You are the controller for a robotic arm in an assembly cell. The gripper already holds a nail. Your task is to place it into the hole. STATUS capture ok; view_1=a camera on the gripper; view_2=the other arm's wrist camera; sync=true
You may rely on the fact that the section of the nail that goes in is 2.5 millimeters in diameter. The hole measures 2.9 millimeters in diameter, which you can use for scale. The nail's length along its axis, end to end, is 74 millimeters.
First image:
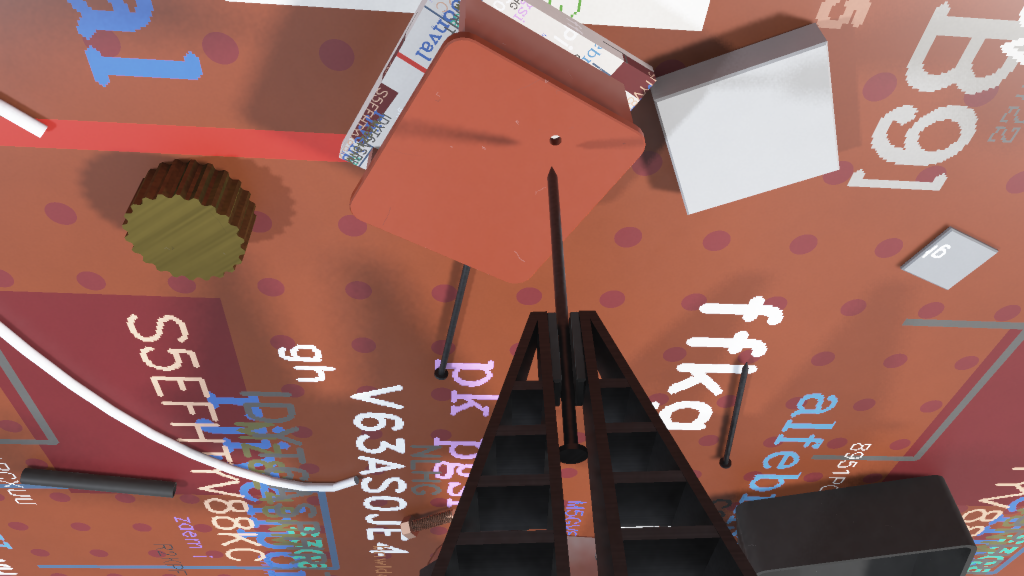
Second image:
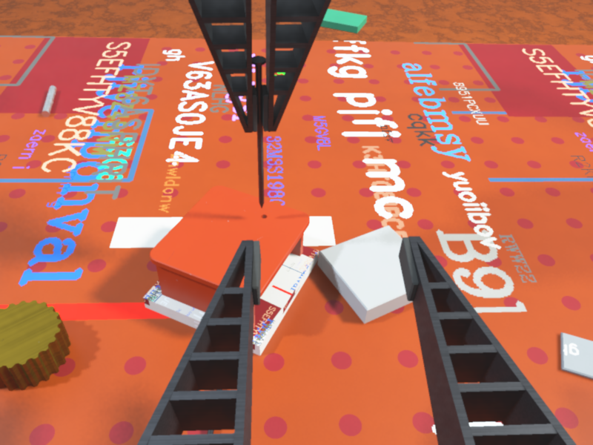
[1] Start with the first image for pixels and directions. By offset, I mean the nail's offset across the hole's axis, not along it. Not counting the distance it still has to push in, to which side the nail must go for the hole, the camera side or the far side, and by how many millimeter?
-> To the camera side, 2.1 mm.
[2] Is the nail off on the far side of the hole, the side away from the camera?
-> Yes
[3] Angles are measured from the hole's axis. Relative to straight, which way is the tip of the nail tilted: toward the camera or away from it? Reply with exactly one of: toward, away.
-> toward
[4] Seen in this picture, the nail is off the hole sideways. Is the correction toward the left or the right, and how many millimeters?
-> Toward the right, 1.6 mm
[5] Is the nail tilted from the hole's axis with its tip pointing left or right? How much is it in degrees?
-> 1.4° right
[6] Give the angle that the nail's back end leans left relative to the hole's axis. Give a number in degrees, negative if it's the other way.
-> 1.4
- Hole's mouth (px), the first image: (555,140)
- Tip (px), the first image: (551,167)
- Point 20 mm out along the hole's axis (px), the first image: (561,193)
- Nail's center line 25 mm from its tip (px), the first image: (557,244)
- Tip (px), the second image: (261,208)
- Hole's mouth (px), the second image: (264,216)
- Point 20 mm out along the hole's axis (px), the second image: (264,183)
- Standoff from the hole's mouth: 7.2 mm
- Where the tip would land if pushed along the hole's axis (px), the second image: (261,219)
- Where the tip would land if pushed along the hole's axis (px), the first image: (549,148)
